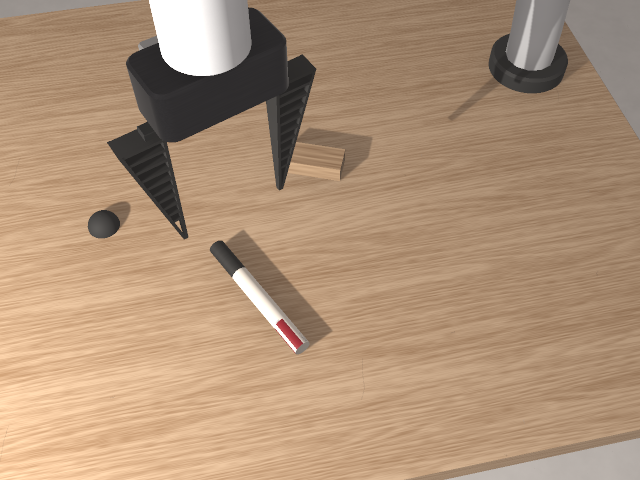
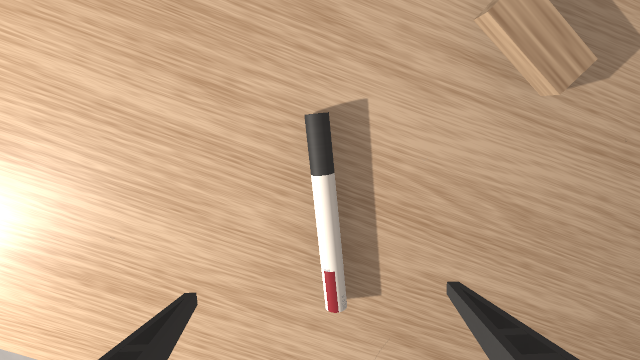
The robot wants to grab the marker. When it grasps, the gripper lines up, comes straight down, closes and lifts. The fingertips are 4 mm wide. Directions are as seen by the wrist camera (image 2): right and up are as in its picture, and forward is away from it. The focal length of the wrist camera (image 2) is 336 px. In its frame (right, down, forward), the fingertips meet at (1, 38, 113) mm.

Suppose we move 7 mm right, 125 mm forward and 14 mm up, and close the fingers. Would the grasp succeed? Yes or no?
Yes

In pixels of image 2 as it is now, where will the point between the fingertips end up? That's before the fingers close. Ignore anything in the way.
(331, 213)

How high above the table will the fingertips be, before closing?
4 mm

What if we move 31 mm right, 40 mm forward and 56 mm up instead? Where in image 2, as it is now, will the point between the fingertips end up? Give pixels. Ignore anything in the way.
(390, 139)

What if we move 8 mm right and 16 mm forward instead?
(343, 279)

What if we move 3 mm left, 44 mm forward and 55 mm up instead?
(314, 144)

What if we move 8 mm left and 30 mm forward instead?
(303, 269)

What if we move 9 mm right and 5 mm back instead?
(349, 298)

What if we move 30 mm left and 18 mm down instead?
(231, 346)

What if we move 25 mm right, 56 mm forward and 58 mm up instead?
(370, 141)
